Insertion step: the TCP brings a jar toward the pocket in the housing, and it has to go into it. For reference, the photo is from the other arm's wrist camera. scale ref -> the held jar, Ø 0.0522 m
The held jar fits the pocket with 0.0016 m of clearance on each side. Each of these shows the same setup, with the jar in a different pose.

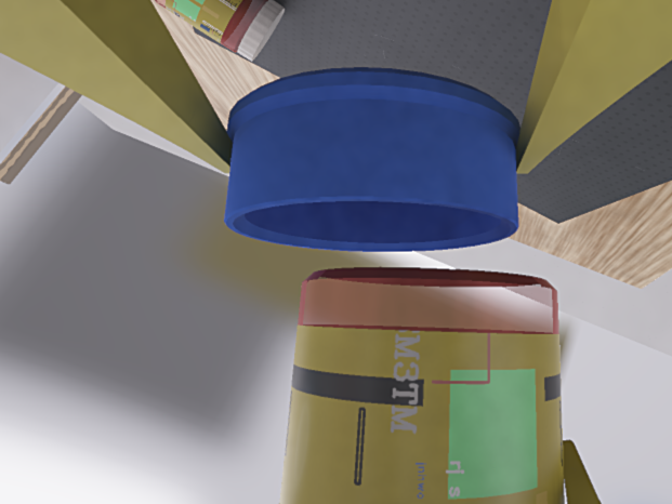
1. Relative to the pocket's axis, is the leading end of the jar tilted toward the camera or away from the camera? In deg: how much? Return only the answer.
Toward, 1 degree
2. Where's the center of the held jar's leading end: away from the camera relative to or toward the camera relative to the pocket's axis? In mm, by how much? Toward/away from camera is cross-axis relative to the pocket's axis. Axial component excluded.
Toward, 3.7 mm
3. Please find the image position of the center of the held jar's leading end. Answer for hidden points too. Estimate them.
(429, 279)

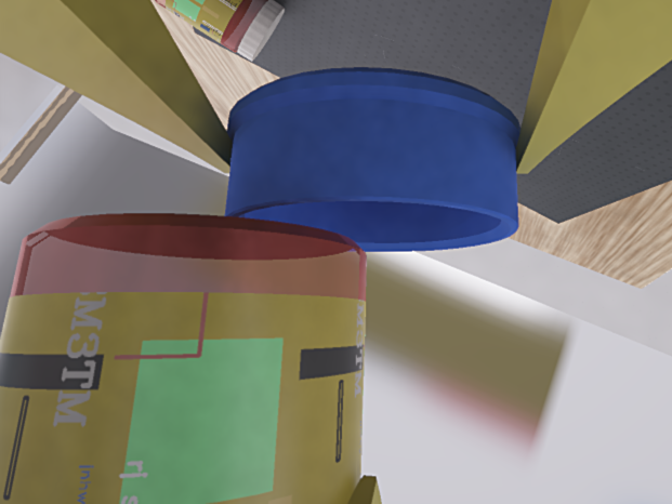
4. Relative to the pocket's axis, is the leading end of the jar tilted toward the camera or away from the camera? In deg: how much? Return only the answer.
0 degrees
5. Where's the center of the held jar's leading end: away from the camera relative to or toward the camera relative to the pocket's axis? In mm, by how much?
Toward, 17.0 mm
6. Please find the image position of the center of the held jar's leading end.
(215, 242)
